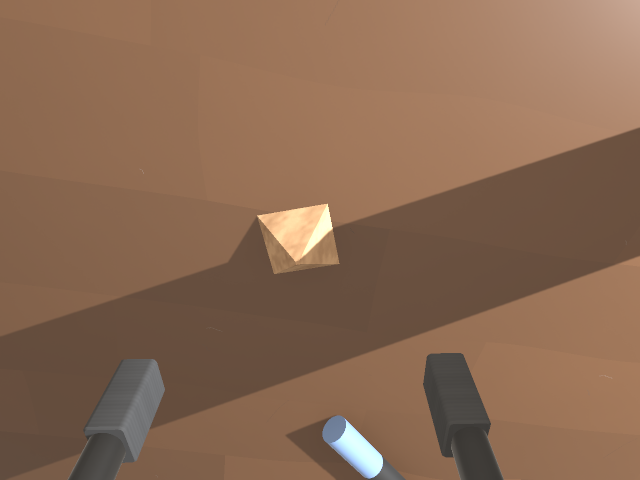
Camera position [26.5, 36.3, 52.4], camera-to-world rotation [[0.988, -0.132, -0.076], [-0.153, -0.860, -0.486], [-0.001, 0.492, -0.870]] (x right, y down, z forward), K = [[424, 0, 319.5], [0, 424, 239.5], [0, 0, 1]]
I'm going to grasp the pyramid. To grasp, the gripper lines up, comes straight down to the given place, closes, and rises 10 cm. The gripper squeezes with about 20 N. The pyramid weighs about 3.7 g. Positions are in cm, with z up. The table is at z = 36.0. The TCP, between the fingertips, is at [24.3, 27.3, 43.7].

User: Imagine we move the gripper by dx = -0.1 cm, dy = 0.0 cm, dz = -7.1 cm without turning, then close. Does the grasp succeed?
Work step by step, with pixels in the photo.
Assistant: Open fingertips: [213, 249] and [387, 245]
Their height above the table: 0.6 cm
Way in: clear.
The fingers overlap it by 1.2 cm from their tips.
They meet a corner or a slope.
That's too steep for friction to hold.
Answer: No

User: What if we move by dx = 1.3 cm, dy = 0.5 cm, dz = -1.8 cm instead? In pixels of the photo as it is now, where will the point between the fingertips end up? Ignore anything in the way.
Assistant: [335, 313]

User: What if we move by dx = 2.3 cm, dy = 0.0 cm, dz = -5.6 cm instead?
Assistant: [358, 257]
